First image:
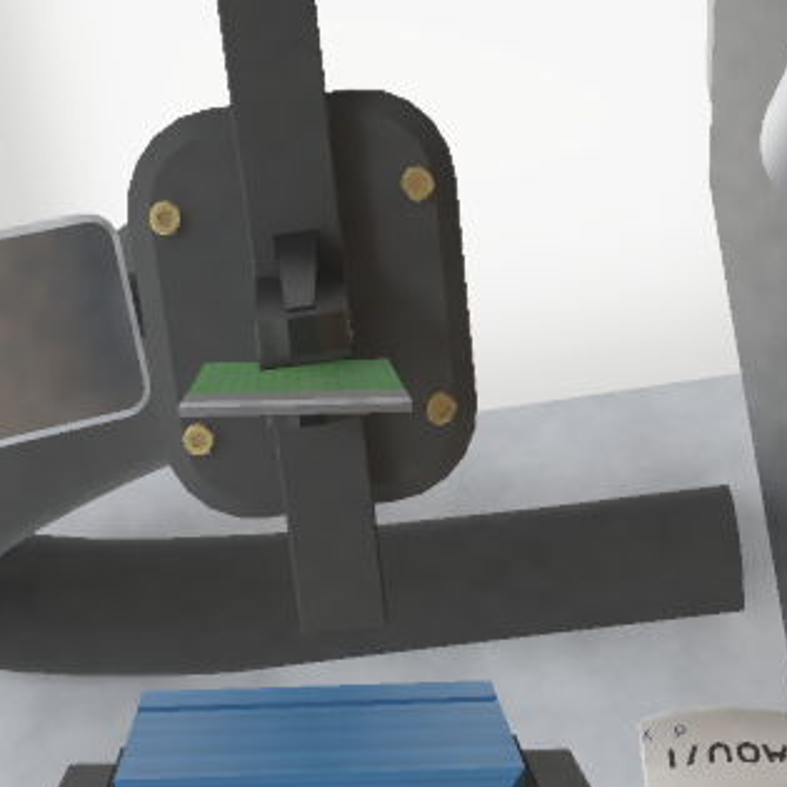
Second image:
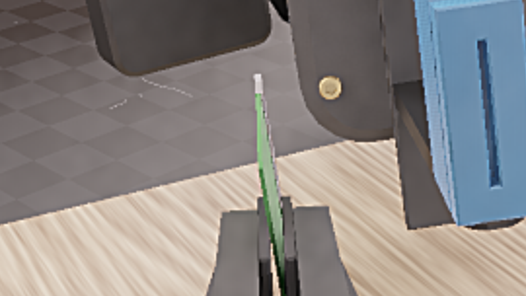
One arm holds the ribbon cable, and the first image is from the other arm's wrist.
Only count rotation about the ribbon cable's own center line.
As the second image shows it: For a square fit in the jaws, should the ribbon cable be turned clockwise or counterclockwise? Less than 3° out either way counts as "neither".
Clockwise

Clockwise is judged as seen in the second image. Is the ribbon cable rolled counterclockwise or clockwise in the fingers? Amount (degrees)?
Counterclockwise, 6°

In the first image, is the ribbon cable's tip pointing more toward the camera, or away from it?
Toward

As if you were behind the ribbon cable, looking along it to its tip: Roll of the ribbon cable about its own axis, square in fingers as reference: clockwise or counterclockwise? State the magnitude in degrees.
Counterclockwise, 6°
